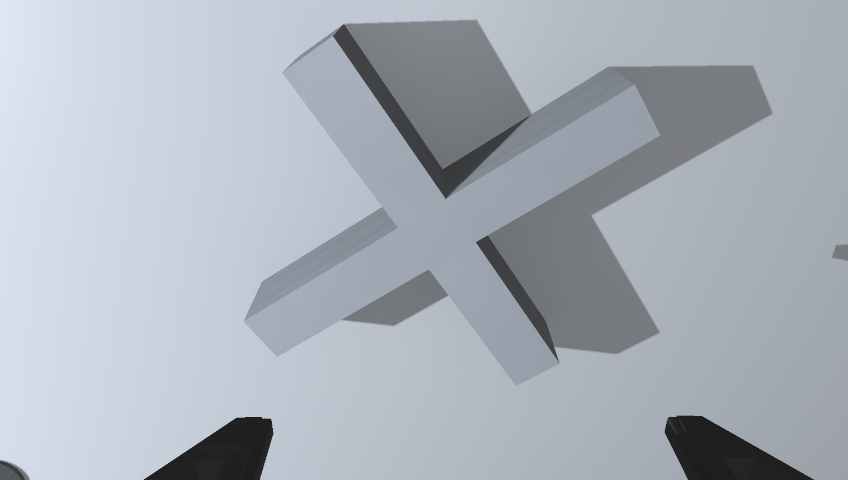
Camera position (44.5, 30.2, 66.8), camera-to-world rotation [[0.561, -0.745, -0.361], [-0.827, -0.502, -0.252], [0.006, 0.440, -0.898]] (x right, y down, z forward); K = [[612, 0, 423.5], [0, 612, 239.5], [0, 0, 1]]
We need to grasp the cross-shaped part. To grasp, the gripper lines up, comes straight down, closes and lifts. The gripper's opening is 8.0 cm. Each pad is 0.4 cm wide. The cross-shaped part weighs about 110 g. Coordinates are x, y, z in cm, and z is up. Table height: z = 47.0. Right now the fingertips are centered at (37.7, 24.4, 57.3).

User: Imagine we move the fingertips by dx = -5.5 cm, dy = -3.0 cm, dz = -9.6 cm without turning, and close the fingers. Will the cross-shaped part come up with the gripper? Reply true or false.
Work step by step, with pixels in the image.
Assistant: Open fingertips: (328, 372) and (534, 371)
Their height above the table: 0.7 cm
Way in: clear.
Between the pads: nothing. They close 0.7 cm to the side of it.
Answer: false

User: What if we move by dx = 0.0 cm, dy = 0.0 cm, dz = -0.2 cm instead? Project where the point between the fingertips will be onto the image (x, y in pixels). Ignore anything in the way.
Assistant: (468, 418)

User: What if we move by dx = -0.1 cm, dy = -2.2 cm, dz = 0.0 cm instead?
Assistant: (552, 471)
